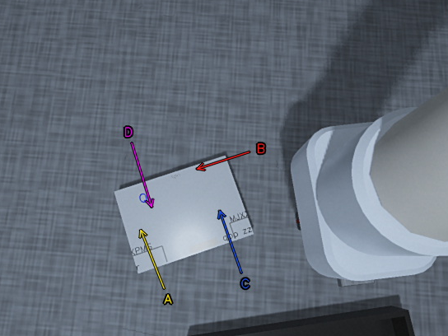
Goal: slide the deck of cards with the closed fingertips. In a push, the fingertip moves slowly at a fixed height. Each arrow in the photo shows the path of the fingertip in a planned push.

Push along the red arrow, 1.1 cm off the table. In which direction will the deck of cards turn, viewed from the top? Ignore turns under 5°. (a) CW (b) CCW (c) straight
b
